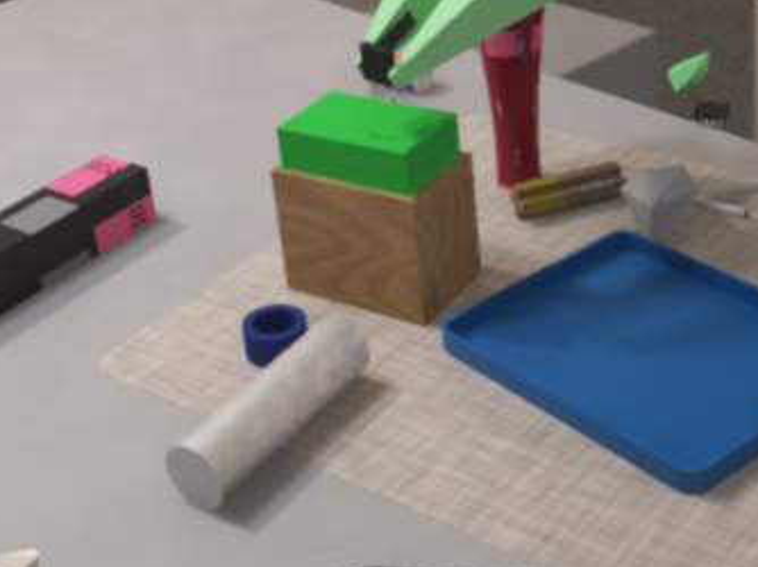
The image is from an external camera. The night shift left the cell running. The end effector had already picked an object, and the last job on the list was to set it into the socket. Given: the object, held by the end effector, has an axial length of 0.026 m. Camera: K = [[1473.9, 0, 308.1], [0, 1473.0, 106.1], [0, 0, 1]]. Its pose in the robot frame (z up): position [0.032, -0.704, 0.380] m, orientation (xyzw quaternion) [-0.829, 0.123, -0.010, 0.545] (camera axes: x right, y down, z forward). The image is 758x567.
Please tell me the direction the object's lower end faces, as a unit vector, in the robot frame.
[0.02, -0.02, -1.00]

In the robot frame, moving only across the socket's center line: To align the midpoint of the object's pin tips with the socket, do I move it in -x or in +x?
-x

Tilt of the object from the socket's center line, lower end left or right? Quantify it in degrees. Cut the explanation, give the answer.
1 degree right

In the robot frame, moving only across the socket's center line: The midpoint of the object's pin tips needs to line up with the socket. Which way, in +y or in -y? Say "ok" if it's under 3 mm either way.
ok

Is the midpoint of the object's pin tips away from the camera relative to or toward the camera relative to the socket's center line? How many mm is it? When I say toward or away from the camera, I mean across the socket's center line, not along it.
Can't tell exactly from this view: somewhere between 3.0 mm toward and 8.0 mm away. I'd look again from closer, or from another side.

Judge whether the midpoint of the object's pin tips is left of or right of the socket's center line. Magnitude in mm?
1.3 mm right

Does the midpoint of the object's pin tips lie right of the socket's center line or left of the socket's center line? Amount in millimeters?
1.3 mm right

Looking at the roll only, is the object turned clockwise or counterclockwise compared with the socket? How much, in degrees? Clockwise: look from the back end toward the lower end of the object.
Hard to tell from this view: probably between 40 degrees clockwise and 9 degrees clockwise. I'd look again from closer, or from another side.

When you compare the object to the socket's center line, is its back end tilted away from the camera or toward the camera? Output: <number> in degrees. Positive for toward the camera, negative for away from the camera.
-1

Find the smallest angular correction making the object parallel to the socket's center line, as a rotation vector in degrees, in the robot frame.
[1, 1, 0]

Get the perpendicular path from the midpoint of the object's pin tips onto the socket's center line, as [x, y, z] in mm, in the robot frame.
[-1.6, -1.3, 0.0]

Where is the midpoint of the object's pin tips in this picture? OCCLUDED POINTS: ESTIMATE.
(382, 99)

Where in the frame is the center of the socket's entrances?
(384, 137)

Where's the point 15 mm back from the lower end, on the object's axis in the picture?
(379, 69)

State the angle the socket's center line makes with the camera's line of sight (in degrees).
65

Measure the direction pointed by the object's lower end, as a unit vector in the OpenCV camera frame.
[0.14, 0.91, 0.39]

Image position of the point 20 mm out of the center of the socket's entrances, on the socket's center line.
(379, 97)

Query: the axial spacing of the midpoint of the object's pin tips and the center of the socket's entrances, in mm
18.1

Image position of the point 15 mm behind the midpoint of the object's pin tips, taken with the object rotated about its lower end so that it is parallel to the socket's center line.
(379, 69)

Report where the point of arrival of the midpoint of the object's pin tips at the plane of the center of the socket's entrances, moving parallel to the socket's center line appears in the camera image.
(386, 135)
